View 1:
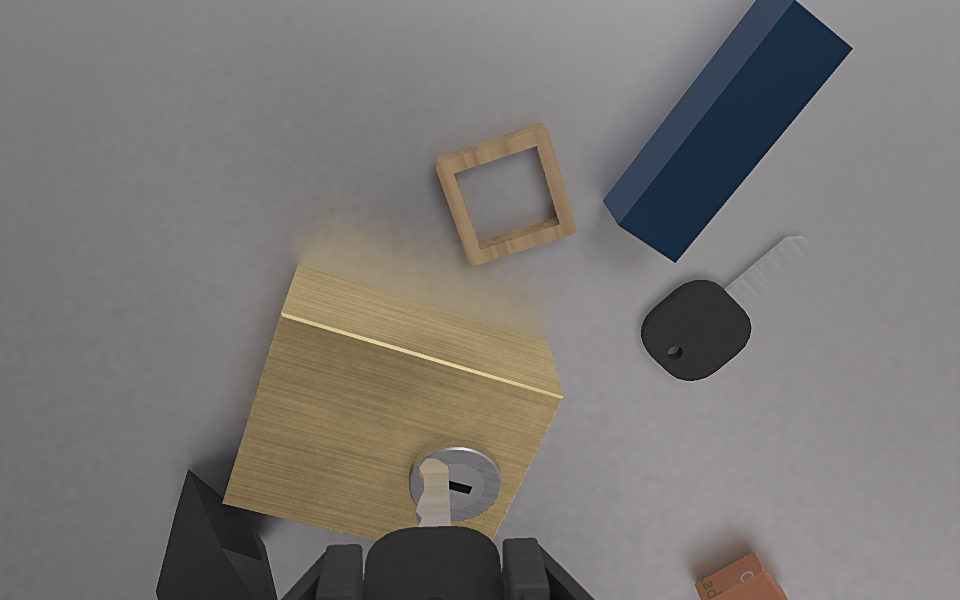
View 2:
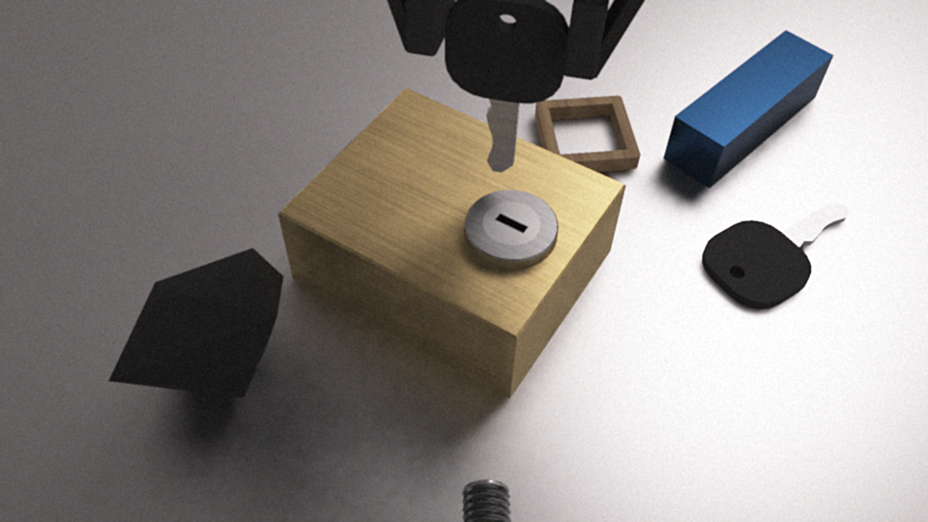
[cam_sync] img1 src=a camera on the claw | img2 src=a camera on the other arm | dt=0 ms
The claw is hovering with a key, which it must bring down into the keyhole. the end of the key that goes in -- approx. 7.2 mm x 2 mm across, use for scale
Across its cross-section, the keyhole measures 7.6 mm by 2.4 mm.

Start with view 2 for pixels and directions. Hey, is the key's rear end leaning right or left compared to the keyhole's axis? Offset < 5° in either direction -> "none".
none
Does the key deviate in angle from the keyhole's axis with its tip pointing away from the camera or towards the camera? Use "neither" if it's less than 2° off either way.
neither
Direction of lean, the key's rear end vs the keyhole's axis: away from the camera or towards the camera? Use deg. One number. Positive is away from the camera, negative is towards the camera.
0
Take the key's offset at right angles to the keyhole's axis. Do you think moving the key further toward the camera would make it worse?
No
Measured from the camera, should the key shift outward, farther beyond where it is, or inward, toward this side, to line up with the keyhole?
Inward
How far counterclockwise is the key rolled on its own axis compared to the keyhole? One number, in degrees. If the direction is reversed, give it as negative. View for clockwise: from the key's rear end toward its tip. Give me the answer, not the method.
20
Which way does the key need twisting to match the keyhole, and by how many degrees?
Clockwise, 20°
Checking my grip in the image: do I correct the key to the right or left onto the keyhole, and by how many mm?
Right, 4.1 mm
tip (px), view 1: [431, 462]
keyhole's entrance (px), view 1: [455, 486]
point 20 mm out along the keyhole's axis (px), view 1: [459, 547]
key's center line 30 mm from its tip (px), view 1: [432, 560]
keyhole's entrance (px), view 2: [511, 223]
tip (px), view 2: [498, 169]
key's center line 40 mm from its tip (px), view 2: [507, 28]
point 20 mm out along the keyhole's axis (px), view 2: [517, 162]
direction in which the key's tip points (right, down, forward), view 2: [-0.01, 0.61, 0.79]
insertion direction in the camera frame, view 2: [-0.01, 0.61, 0.79]
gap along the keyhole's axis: 5.3 mm
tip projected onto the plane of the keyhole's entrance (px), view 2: [496, 184]
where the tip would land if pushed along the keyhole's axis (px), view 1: [431, 447]
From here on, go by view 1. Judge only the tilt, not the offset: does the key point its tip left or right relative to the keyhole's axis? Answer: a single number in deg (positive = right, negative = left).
0
